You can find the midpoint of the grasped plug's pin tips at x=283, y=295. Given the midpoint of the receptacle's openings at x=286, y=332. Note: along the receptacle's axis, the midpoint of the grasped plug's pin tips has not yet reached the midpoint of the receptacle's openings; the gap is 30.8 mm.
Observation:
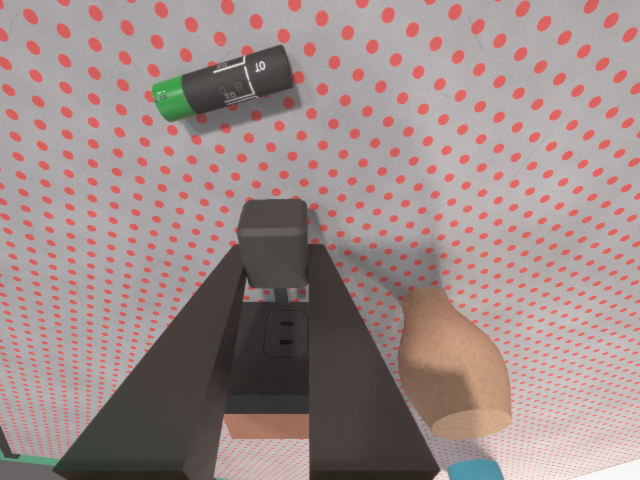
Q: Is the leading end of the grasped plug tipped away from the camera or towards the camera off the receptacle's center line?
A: Away
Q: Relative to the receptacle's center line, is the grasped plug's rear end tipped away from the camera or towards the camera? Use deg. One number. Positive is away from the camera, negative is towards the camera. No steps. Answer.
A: -2.1
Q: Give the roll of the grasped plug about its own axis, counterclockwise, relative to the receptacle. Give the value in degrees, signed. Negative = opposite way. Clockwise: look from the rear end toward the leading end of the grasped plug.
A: 0.0
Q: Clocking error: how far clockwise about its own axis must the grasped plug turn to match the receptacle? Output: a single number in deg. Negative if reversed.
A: 0.0
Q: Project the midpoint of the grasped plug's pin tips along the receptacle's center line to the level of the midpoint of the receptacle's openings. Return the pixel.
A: x=285, y=329
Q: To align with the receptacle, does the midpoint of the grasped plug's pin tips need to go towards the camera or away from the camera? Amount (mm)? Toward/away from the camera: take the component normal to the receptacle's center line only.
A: 2 mm towards
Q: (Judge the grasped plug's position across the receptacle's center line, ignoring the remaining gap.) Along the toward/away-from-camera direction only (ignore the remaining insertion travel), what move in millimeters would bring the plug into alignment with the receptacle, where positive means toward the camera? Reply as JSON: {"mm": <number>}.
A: {"mm": 2}
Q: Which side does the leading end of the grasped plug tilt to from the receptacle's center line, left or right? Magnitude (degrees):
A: 1.8° right
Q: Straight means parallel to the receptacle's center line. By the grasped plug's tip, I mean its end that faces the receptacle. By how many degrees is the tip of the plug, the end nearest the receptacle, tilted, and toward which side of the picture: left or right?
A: 1.8° to the right
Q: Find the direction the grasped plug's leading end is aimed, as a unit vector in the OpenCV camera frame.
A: [0.03, 0.76, 0.65]
